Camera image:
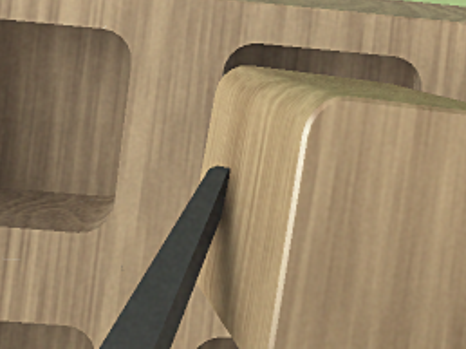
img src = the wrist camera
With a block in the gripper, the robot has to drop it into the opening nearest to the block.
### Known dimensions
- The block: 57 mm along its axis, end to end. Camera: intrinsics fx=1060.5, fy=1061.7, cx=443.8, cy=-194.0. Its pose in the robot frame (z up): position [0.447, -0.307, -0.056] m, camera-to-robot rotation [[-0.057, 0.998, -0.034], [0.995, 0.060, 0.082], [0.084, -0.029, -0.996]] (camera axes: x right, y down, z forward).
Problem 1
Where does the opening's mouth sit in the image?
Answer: (315, 149)
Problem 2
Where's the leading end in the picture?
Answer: (303, 180)
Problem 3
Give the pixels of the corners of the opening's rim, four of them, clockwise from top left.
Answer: (226, 40), (425, 59), (403, 258), (202, 242)
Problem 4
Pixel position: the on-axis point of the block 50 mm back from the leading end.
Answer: (405, 245)
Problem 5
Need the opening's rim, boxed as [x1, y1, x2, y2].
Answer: [202, 40, 425, 258]
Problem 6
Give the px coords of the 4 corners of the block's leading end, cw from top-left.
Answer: (222, 65), (410, 89), (382, 292), (184, 281)
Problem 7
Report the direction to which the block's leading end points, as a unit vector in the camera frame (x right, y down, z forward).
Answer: [-0.38, 0.16, 0.91]
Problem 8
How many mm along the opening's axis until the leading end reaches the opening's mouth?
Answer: 15 mm
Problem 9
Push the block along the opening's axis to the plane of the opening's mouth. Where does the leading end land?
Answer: (307, 152)
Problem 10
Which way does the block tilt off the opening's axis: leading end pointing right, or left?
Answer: left
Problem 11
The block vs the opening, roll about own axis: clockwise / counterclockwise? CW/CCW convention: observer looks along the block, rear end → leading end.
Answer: clockwise
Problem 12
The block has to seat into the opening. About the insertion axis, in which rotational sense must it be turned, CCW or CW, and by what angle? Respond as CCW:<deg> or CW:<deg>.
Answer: CCW:4
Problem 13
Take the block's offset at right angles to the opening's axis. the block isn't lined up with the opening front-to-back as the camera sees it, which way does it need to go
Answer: forward, toward the camera
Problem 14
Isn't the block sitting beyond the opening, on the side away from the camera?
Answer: Yes
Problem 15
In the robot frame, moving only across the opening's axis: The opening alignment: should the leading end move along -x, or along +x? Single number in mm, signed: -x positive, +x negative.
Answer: +1
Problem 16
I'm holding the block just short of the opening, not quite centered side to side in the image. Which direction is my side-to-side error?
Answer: Leftward.
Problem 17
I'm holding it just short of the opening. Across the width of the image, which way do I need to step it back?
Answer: To the right.
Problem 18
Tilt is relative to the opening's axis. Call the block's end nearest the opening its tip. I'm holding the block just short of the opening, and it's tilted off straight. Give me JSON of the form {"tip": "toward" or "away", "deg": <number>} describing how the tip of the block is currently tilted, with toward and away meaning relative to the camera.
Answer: {"tip": "away", "deg": 10}
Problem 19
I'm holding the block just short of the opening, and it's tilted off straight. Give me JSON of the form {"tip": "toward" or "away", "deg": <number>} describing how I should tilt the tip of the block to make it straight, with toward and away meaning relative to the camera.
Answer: {"tip": "toward", "deg": 10}
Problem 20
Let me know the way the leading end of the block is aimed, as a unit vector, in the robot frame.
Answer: [0.15, -0.29, -0.95]
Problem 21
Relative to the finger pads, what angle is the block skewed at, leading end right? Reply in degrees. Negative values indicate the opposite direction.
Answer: -21
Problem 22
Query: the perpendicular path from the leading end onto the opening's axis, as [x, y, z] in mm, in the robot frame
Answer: [-0.6, 1.4, 0.0]
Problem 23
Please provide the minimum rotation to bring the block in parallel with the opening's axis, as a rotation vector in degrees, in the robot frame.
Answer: [17, 9, 0]
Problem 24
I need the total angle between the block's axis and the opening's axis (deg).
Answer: 19°
